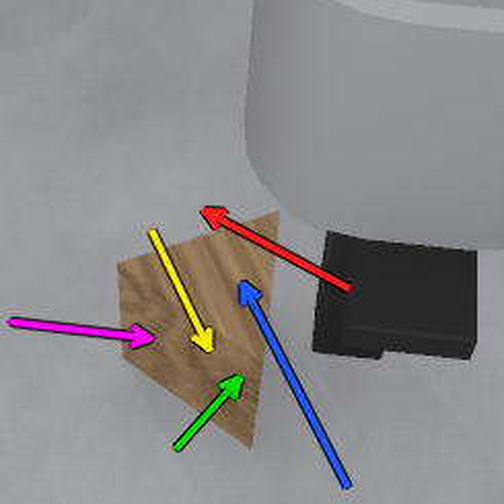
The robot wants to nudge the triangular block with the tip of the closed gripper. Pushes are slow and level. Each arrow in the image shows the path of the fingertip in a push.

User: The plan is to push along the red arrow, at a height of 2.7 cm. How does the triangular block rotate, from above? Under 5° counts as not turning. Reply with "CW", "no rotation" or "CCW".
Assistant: CCW
